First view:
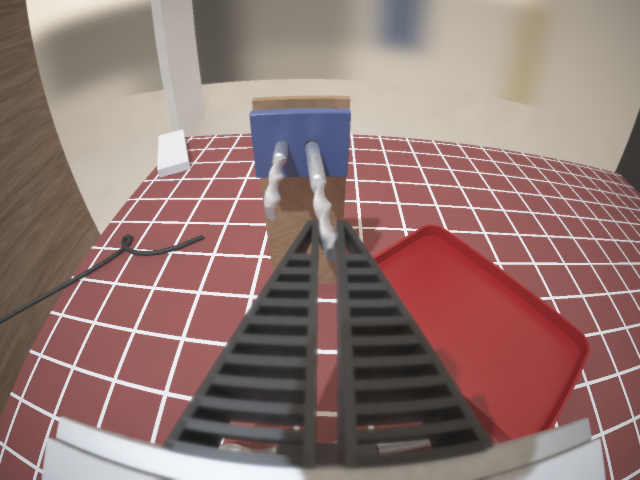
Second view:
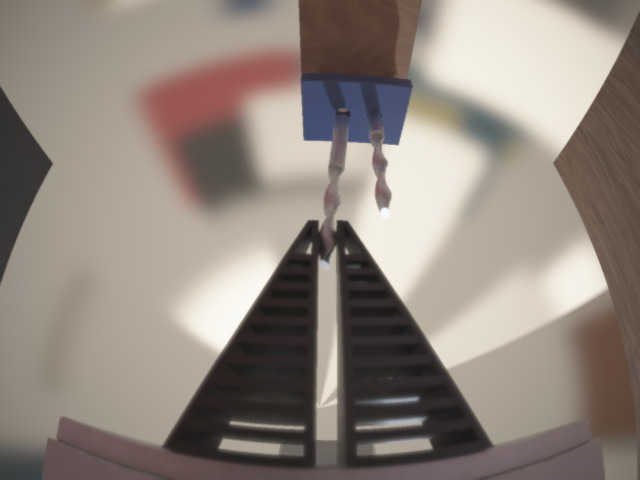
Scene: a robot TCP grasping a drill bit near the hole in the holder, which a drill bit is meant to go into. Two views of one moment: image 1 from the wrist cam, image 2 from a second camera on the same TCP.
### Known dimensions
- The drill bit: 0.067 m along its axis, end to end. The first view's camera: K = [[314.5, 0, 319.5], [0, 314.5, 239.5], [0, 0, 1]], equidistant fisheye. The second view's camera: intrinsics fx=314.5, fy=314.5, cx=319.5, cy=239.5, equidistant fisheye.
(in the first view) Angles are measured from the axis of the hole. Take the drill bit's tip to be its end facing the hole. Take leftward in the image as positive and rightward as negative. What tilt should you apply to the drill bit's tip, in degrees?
-4.3°

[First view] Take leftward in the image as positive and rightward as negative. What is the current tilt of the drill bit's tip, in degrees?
4.3°
